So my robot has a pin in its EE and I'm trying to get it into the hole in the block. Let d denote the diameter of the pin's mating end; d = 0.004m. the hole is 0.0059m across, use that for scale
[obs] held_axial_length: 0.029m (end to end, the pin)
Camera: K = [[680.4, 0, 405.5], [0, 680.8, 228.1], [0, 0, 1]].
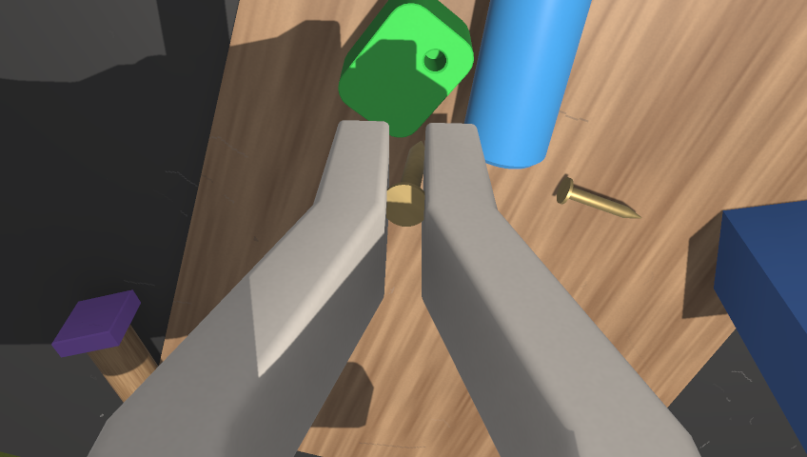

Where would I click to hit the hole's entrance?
[435, 61]
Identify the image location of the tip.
[421, 142]
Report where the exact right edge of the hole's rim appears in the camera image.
[446, 60]
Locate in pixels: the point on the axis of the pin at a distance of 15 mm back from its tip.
[413, 172]
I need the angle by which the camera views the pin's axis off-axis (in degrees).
25
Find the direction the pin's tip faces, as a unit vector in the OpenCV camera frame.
[0.12, -0.52, 0.85]
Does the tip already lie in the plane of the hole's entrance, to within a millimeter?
no
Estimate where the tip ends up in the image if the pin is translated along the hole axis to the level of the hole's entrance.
[420, 72]
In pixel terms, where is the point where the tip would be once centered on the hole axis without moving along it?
[439, 129]
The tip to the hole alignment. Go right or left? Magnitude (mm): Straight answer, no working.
4.0 mm right
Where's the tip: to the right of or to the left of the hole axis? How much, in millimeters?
4.0 mm left
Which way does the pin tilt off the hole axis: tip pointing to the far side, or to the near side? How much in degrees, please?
3° to the far side
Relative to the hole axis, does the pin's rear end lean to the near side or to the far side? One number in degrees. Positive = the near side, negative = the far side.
+3
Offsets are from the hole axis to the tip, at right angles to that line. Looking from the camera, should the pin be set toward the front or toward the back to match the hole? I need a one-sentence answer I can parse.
It should be set toward the front.
